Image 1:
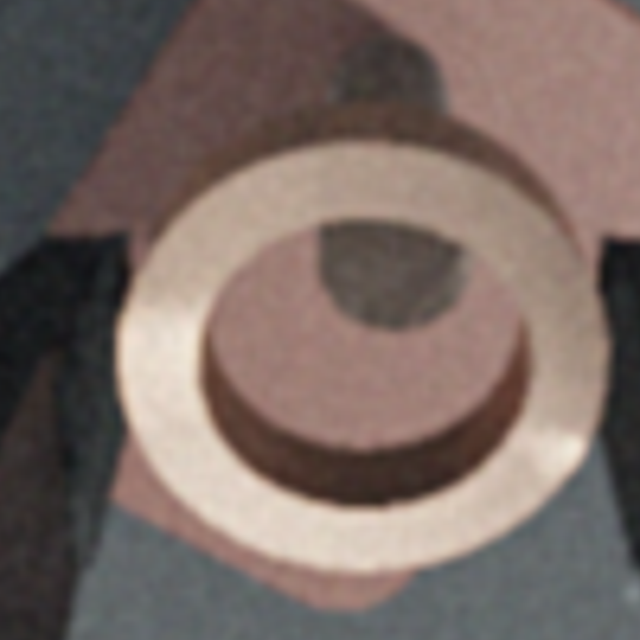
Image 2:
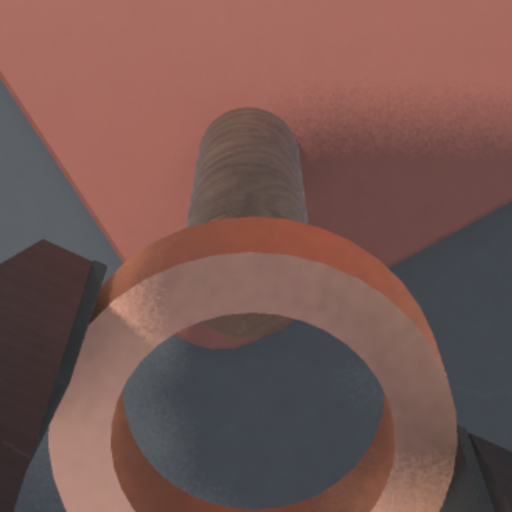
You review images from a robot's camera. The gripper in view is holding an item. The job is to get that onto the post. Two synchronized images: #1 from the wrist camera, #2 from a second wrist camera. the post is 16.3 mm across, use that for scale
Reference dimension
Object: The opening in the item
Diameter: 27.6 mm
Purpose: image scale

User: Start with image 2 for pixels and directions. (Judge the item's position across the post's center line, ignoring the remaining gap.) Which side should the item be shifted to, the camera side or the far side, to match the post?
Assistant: The camera side, 5.5 mm.
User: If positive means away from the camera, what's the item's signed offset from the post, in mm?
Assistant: +5.5 mm
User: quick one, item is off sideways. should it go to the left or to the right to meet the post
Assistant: to the left
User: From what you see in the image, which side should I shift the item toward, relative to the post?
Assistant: The left
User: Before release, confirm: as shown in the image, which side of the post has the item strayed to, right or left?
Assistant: Right
